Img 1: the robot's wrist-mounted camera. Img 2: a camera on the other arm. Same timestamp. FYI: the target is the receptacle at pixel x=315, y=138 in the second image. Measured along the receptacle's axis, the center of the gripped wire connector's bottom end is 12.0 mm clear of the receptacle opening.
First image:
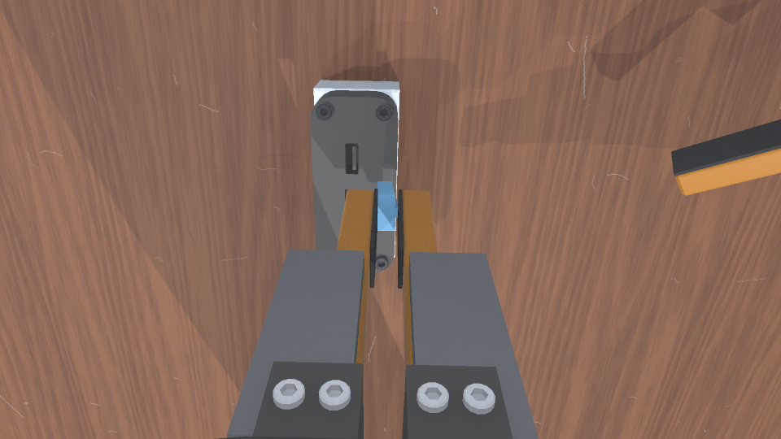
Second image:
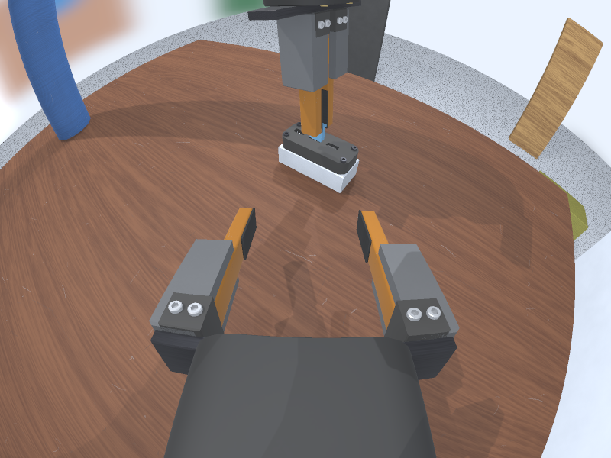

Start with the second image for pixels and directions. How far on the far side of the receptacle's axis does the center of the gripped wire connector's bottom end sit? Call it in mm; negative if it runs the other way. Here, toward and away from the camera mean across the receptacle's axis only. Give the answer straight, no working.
-15.7

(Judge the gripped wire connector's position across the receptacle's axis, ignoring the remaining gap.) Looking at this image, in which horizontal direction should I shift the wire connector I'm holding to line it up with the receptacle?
To the left.

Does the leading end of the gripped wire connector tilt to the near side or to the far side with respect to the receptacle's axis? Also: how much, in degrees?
4 deg to the far side
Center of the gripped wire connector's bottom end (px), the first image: (384, 195)
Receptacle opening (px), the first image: (352, 203)
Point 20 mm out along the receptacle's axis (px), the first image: (348, 224)
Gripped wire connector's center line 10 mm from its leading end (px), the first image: (385, 205)
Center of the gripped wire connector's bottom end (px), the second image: (316, 138)
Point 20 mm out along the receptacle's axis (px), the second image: (317, 121)
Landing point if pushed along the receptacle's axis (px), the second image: (315, 148)
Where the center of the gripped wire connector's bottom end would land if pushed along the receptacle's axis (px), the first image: (384, 184)
